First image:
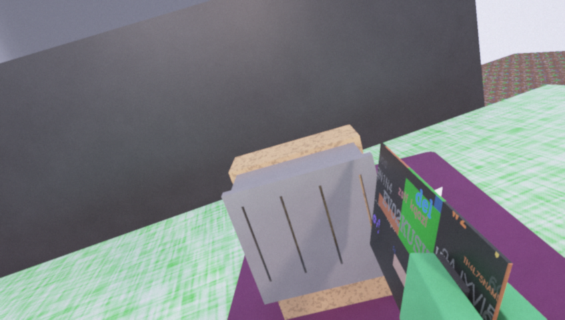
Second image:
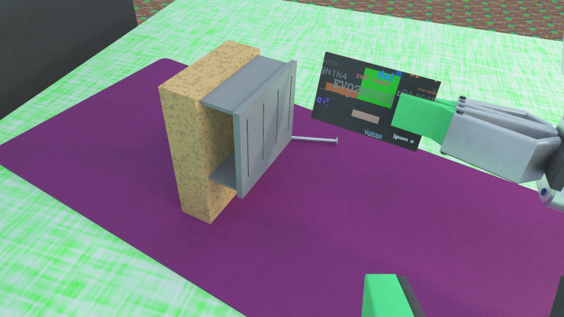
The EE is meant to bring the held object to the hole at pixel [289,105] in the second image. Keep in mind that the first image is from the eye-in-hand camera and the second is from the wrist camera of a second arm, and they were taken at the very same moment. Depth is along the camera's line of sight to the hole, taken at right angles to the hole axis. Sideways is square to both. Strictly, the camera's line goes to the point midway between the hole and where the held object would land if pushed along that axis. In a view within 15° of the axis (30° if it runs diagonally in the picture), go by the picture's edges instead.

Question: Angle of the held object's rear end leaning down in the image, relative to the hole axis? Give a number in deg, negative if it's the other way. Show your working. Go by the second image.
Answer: Leading end at (318, 85)
50 mm back along its center line: (379, 103)
If it were straight, that would be at (379, 103)
The difference has a component of 0.0 px down in the image
At about 1.37 px/mm, that's 0.0 / 1.37 = 0.0 mm
Its rear end leans asin(0.0 / 50) = 0° that way
Answer: 0
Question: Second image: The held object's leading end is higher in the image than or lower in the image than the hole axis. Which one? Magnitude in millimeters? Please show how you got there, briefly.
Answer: Leading end at (318, 85), hole at (289, 105)
Gap along the axis ≈ 22.5 mm
Pushed straight in, it lands at (292, 78)
Its miss has a component of 26.4 px up in the image
Scale that way ≈ 1.23 px/mm
Offset = 26.4 / 1.23 = 21.5 mm
Answer: 21.5 mm higher
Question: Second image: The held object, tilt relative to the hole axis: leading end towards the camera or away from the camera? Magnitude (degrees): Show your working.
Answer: If it were straight, the held object would be seen about 73° from end-on
It's seen about 73° from end-on
Its rear end leans 73 - 73 = 0°
Answer: 0°
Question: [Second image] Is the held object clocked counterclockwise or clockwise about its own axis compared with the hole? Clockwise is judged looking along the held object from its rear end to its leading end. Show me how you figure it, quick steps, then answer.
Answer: Across its leading end, its midline runs from (311, 116) to (325, 53)
Matched to the hole, that would run from (314, 112) to (321, 55)
So it's rolled about 17° clockwise
Answer: Clockwise
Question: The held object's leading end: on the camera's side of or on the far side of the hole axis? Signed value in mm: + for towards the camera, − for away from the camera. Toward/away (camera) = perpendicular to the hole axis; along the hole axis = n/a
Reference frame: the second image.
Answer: 12.3
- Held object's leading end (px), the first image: (375, 196)
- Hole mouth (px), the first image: (369, 216)
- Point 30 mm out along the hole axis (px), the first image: (386, 247)
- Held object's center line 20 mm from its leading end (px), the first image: (388, 216)
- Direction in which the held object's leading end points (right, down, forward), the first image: [0.00, -0.33, 0.94]
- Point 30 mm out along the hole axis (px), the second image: (322, 115)
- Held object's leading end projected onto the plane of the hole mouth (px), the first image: (364, 178)
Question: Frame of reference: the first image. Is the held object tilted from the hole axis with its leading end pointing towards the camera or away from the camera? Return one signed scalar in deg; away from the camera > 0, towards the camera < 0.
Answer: 0
